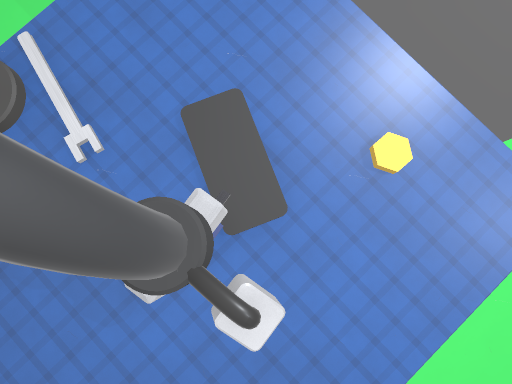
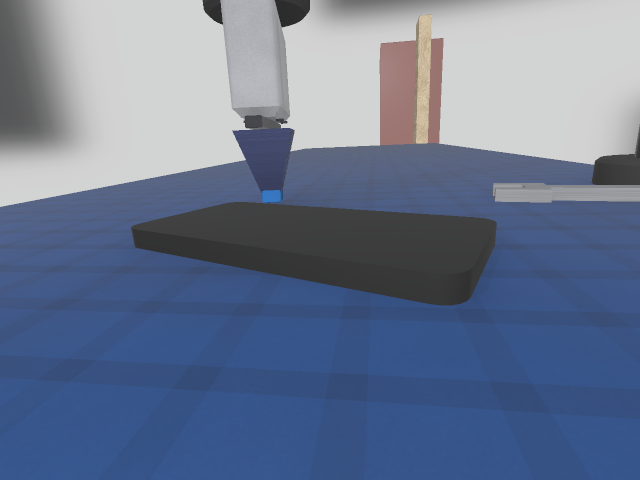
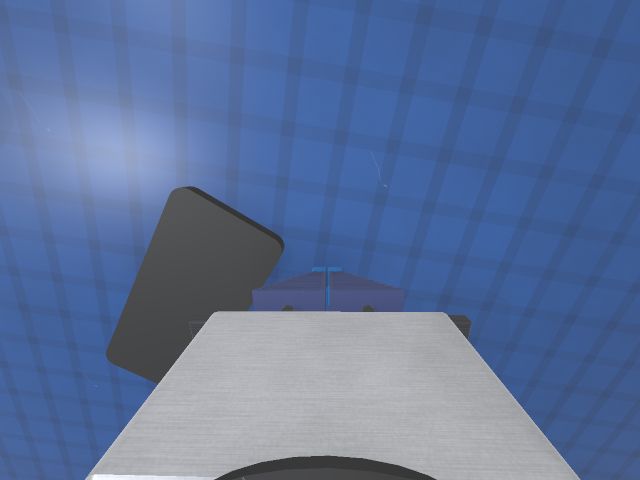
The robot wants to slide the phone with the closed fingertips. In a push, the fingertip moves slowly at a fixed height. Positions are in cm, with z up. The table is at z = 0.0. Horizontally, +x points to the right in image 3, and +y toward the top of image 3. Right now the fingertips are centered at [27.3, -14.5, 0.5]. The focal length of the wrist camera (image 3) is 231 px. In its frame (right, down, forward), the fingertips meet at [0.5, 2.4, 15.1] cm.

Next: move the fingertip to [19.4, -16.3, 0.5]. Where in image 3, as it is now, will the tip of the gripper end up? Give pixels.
[212, 298]

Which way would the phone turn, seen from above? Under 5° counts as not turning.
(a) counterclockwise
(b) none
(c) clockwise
a
